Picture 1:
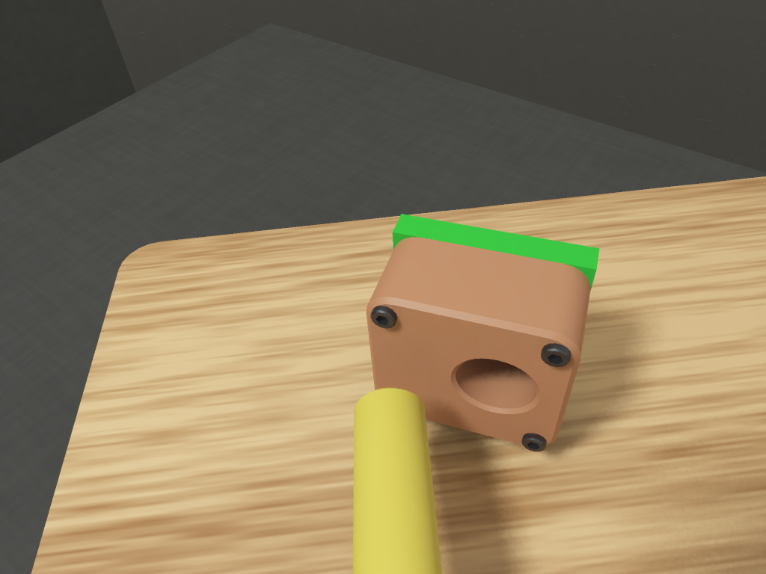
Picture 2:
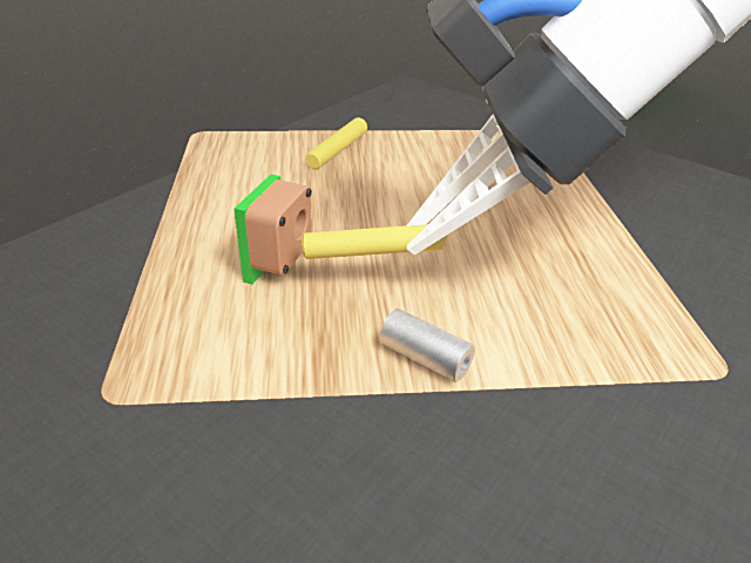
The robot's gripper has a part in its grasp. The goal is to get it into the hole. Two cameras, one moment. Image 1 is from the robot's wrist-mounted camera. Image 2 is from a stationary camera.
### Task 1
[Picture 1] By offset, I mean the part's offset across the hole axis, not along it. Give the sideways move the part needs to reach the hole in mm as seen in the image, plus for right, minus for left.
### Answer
+23.5 mm
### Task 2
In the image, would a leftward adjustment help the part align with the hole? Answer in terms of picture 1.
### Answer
No
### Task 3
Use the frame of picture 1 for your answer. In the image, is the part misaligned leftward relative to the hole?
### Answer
Yes
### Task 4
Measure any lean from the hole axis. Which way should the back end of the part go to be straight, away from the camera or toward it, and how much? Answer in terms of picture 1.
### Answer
Away from the camera, 10 degrees.
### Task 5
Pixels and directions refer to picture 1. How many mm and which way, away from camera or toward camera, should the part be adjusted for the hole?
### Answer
3.7 mm toward the camera.
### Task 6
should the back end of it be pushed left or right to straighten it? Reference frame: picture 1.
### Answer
left
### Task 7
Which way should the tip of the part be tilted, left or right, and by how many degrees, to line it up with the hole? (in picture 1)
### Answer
Right, 20 degrees
